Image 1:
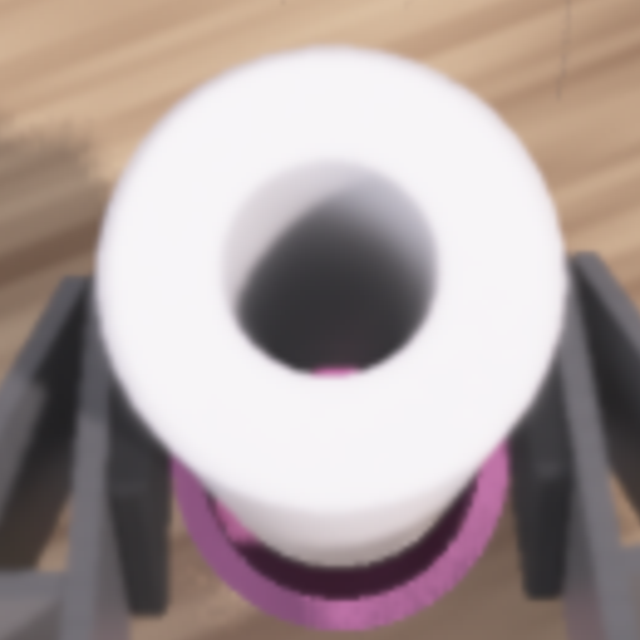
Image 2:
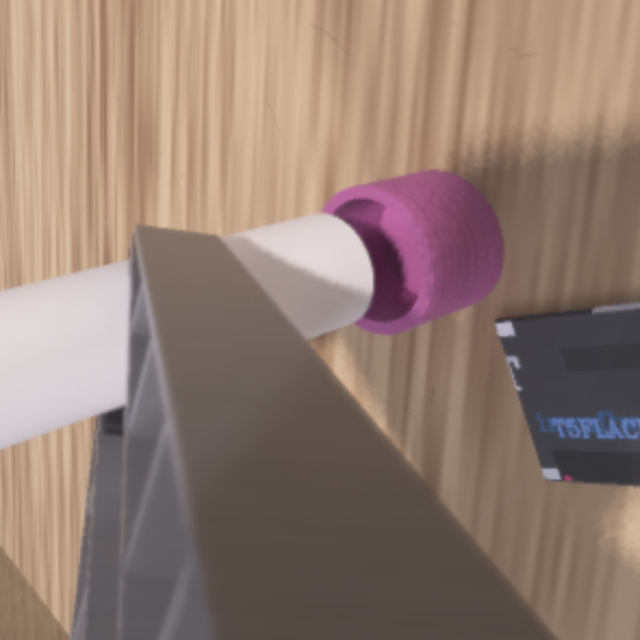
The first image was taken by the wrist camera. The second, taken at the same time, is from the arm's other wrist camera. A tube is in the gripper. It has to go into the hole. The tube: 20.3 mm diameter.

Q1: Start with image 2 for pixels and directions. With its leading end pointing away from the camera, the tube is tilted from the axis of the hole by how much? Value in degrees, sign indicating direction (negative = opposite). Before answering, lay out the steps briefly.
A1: If it were straight, the tube would be seen about 46° from end-on
It's seen about 46° from end-on
Its rear end leans 46 - 46 = 0°
Final answer: 0
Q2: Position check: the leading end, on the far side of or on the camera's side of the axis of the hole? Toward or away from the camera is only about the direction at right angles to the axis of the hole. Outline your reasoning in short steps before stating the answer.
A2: Leading end at (328, 269), hole at (369, 260)
Gap along the axis ≈ 10.0 mm
Pushed straight in, it lands at (366, 257)
Its miss has a component of 2.5 px away from the camera
Scale that way ≈ 4.0 px/mm
Offset = 2.5 / 4.0 = 0.6 mm
Final answer: Far side
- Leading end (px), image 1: (337, 431)
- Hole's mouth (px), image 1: (339, 453)
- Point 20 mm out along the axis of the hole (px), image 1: (338, 429)
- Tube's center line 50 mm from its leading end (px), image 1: (333, 336)
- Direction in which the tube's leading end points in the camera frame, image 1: [0.03, 0.31, 0.95]
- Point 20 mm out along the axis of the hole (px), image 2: (291, 284)
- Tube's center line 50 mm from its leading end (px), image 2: (89, 341)
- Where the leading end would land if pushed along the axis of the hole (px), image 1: (338, 443)
